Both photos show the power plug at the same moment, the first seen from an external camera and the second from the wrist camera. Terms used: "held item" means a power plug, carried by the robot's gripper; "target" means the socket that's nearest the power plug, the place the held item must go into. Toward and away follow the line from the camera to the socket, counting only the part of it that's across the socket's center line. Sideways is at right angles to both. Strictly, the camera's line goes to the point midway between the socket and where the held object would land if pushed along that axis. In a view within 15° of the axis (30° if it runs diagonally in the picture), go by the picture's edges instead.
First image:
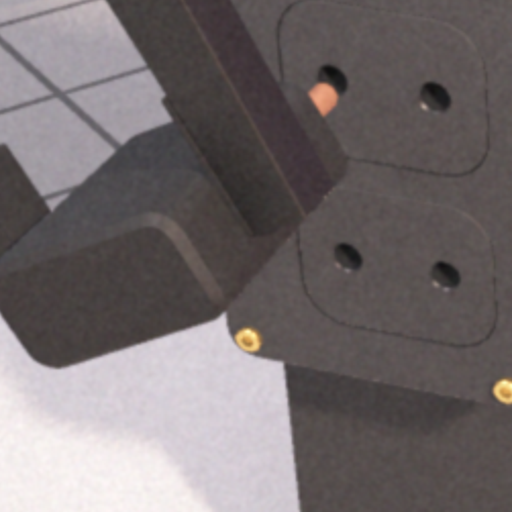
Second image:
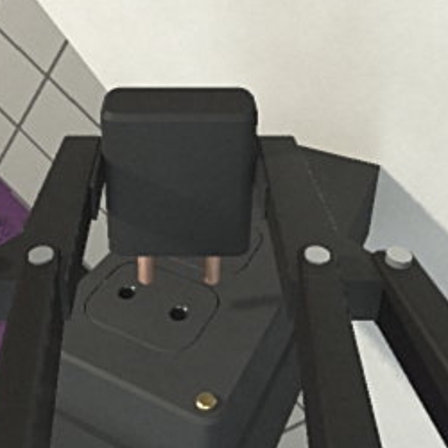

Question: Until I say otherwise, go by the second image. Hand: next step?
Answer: Turn the power plug 29 degrees clockwise, as seen from its rear end. Shift the power plug 8 mm left and 7 mm away from the camera. Then slide it straight in.
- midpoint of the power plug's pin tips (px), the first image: [282, 110]
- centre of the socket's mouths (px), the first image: [382, 89]
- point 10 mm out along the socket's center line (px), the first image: [357, 116]
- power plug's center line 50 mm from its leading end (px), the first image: [126, 268]
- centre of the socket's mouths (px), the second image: [152, 302]
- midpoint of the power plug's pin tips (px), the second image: [179, 280]
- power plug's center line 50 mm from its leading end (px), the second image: [179, 128]
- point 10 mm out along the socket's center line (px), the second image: [151, 277]
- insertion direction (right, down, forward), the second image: [0.00, 0.90, 0.44]
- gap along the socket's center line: 15 mm
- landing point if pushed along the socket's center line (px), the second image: [179, 319]
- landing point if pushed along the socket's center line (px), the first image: [323, 68]
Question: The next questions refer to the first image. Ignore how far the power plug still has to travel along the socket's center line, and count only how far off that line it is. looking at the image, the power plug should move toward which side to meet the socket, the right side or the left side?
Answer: the right side
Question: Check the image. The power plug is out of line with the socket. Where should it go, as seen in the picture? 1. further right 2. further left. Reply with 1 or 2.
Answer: 1
